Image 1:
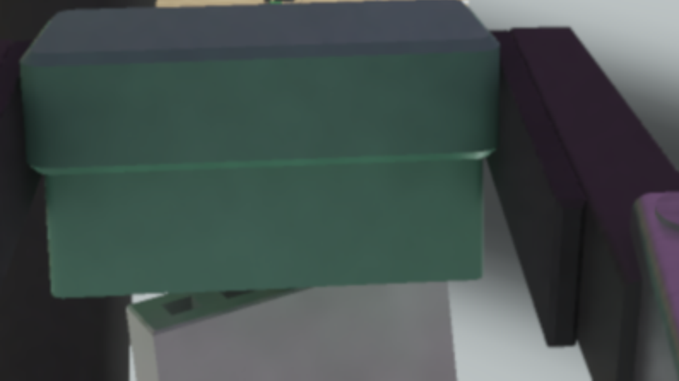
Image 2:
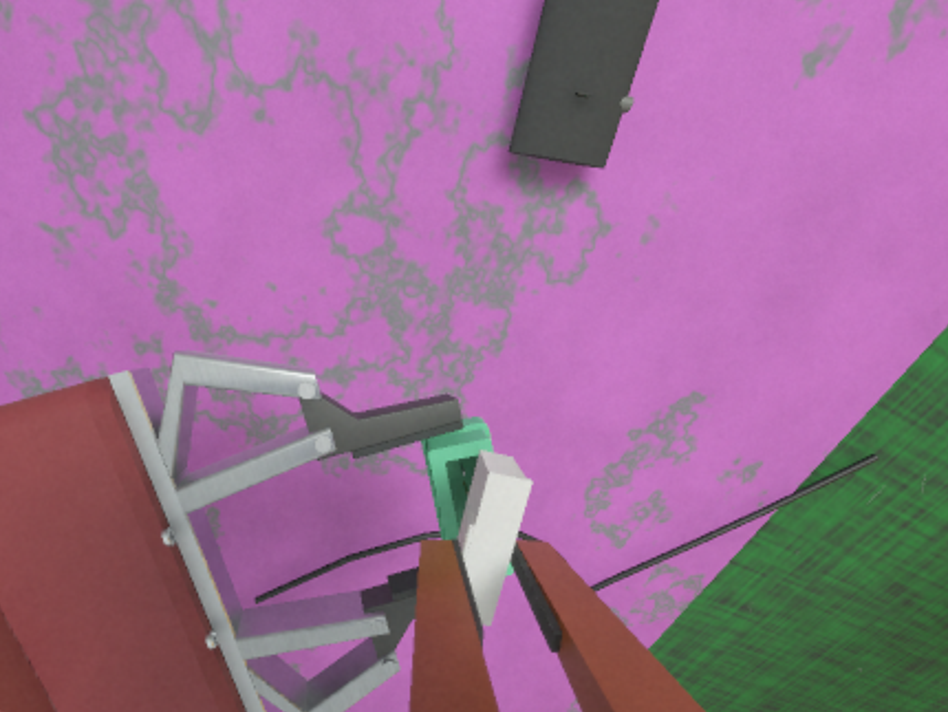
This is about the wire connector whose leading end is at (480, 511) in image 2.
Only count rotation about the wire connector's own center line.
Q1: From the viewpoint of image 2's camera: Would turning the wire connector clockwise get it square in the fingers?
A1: No
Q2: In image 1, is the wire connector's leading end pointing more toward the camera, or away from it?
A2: Toward
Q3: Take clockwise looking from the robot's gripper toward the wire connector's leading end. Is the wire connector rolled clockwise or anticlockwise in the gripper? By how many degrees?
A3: 11° clockwise
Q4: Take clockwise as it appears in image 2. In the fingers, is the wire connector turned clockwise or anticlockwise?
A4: Clockwise
